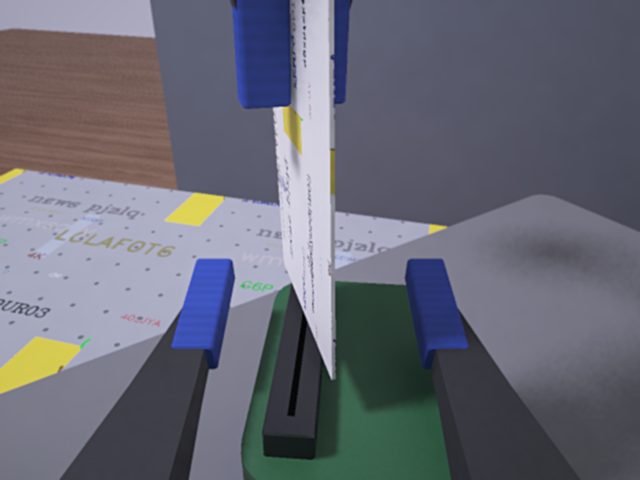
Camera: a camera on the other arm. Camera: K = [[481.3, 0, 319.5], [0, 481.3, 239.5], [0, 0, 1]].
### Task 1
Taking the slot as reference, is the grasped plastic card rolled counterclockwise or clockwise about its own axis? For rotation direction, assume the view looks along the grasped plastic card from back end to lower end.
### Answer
counterclockwise

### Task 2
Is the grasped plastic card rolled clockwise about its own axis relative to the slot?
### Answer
no

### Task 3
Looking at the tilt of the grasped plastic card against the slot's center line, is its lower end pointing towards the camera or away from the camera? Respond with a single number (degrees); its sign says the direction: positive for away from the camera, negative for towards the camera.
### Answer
-1

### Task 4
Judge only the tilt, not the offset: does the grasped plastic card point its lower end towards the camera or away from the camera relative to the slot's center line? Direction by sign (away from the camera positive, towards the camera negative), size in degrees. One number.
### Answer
-1

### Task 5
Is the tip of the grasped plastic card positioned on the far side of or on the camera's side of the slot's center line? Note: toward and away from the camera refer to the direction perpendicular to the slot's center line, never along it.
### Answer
far side

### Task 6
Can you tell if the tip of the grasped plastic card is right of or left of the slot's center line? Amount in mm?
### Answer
0.9 mm right

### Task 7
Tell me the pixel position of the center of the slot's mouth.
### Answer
(302, 335)

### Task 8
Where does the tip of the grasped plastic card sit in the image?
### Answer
(305, 311)

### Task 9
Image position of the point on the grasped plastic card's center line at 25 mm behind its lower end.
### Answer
(302, 235)

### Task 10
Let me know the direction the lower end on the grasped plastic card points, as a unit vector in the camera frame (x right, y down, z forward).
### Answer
[0.02, 0.86, 0.50]

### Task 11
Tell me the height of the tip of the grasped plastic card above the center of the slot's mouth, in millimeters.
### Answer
4.2

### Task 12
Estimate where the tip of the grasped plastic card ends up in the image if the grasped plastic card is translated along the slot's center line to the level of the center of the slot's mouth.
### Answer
(305, 323)
